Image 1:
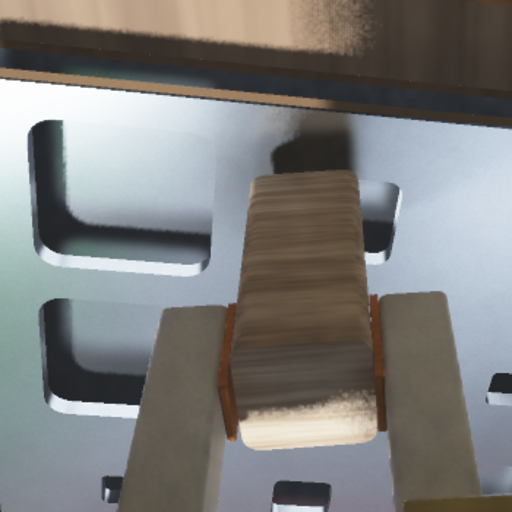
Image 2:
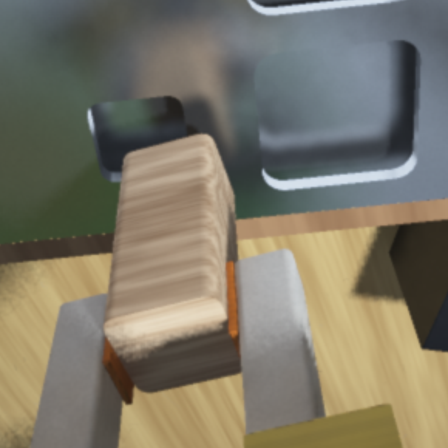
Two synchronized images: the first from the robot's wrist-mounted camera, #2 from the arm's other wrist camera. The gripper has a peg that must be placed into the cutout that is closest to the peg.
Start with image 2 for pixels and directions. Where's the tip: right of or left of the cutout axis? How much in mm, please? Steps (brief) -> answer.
Tip at (179, 179), cutout at (140, 140)
Gap along the axis ≈ 8.8 mm
Pushed straight in, it lands at (180, 159)
Its miss has a component of 40.9 px right
Scale that way ≈ 3.99 px/mm
Offset = 40.9 / 3.99 = 10.3 mm
=> 10.3 mm right

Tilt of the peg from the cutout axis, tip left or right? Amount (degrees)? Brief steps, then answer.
Tip at (179, 179)
50 mm back along its center line: (176, 343)
If it were straight, that would be at (175, 334)
The difference has a component of 2.4 px right
At about 5.34 px/mm, that's 2.4 / 5.34 = 0.4 mm
Its rear end leans asin(0.4 / 50) = 0° that way
=> 0°

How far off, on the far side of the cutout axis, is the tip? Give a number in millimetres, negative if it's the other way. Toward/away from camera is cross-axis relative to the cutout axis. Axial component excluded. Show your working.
Image 2: tip at (179, 179), cutout at (140, 140)
Image 1: tip at (307, 217), cutout at (345, 221)
Let g be the gap along the axis, d the offset away from image 2's camera, and s the offset to the right in image 2
s ≈ 10.3 mm
In image 2 it looks 8.4 mm out along the axis: 0.54 g + 0.84 d - 0.04 s = 8.4
In image 1 it looks -1.2 mm out along the axis: 0.61 g - 0.74 d - 0.28 s = -1.2
Solving: g = 8.7 mm, d = 4.9 mm
=> 4.9

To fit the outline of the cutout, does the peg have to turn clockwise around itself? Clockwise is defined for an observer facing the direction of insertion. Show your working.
Across its tip, its midline runs from (136, 190) to (223, 167)
Matched to the cutout, that would run from (134, 183) to (225, 174)
So it's rolled about 11° counterclockwise
=> yes

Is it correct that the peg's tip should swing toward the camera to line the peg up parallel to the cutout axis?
no

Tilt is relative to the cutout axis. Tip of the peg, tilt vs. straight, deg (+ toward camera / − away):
3°
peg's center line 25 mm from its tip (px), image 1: (307, 293)
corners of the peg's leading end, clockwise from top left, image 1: (249, 176), (357, 168), (363, 256), (260, 263)
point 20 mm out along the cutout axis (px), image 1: (347, 281)
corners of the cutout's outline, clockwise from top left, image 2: (85, 104), (180, 94), (192, 173), (102, 182)
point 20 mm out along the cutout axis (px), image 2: (135, 187)
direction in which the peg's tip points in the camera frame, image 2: [-0.03, -0.55, 0.83]
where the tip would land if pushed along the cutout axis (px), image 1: (308, 193)

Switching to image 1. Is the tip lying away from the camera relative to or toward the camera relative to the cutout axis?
toward
